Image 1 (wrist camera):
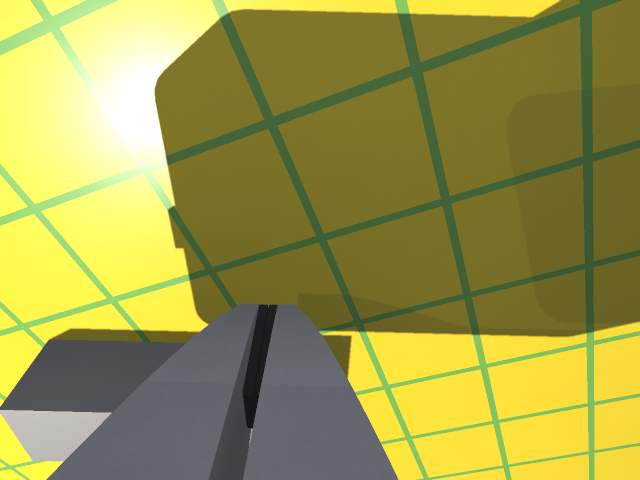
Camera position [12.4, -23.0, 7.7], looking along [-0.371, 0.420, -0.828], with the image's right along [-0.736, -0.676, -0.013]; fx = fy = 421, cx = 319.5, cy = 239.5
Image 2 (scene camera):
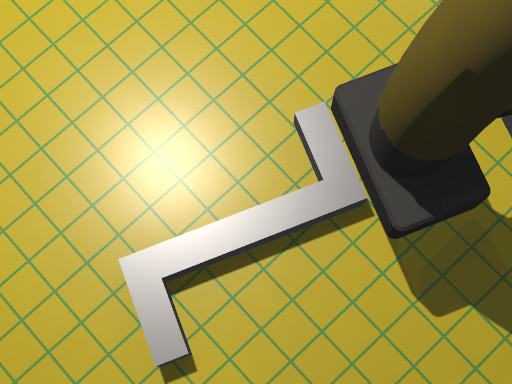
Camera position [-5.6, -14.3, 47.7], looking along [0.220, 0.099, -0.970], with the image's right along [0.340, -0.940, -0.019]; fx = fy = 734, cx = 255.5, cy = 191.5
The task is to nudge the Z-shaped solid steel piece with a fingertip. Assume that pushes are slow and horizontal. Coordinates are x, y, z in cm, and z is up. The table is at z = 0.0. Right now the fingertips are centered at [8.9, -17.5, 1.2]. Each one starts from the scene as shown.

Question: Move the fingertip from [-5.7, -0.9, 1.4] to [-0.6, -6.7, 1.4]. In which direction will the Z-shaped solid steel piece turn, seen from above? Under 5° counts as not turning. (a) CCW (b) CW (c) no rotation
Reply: c

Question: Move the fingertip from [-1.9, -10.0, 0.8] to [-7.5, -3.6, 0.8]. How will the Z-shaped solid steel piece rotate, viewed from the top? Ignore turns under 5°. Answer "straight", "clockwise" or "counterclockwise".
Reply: clockwise

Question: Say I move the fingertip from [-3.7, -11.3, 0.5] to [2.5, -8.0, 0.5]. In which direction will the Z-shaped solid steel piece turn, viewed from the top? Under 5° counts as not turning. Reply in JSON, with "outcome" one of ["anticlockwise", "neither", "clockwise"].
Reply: {"outcome": "clockwise"}

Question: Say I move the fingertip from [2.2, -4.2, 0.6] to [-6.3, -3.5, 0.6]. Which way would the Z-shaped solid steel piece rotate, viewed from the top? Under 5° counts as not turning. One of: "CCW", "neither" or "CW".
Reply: CCW

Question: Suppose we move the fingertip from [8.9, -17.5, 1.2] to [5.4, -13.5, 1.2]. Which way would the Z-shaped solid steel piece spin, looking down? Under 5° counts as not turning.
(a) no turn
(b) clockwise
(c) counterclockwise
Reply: a

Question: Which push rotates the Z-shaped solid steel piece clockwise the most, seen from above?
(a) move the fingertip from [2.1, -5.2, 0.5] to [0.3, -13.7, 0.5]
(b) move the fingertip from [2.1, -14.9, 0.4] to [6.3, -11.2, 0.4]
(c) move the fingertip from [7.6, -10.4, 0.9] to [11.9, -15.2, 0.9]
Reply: (c)

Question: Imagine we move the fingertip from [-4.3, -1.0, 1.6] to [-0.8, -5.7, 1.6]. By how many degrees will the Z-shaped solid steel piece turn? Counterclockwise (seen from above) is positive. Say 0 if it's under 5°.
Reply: 0
